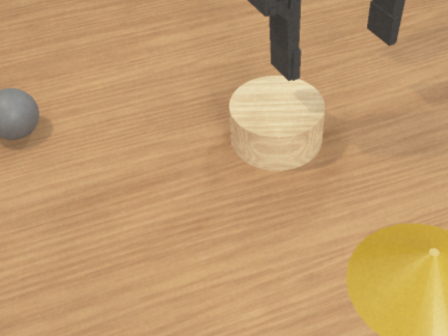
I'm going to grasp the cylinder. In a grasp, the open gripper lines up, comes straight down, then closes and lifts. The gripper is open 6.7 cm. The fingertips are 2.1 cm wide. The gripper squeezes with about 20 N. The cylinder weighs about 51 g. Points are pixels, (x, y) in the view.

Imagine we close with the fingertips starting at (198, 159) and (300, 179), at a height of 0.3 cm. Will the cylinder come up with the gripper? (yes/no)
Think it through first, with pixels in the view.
Way in: clear.
The fingers overlap it by 2.6 cm from their tips.
They only catch its edge, so the first finger pushes it aside.
Answer: no
